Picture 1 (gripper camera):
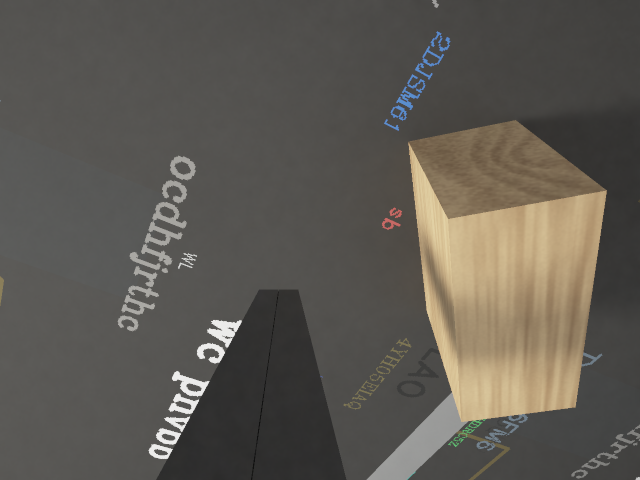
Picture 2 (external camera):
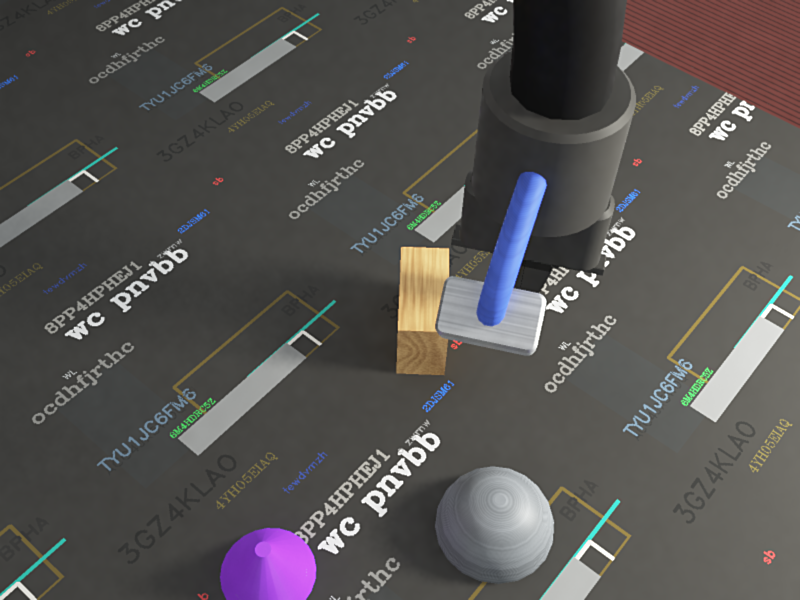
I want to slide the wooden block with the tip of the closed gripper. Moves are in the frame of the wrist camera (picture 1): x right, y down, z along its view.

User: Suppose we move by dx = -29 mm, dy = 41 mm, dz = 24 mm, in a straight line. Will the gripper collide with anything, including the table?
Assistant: No.

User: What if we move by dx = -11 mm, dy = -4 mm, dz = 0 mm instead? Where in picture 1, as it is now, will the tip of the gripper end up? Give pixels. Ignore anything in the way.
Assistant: [240, 295]

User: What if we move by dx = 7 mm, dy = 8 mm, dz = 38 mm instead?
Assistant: [308, 316]
